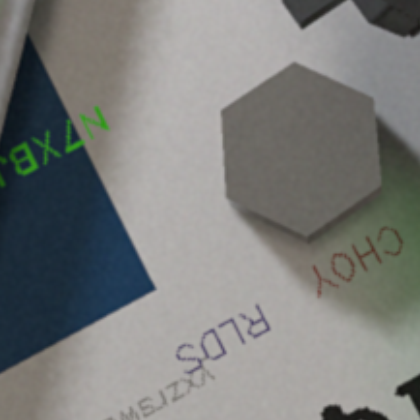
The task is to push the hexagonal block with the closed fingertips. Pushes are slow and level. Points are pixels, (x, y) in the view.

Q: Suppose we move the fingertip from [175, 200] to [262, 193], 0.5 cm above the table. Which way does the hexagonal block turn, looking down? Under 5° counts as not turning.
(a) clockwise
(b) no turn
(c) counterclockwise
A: c

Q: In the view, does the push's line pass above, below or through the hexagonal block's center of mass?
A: Below it

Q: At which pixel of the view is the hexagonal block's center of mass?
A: [301, 153]
